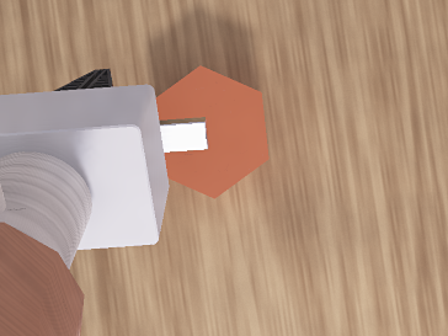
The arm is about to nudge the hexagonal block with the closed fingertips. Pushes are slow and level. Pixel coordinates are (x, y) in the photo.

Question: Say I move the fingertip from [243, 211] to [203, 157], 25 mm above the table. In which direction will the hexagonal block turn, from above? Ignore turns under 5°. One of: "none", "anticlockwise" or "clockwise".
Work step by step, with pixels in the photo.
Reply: In the photo, it goes mostly up.
The center of mass is at [210, 132].
The push's line passes left of the center of mass.
Pushing up, left of the center of mass, turns it clockwise.
Answer: clockwise
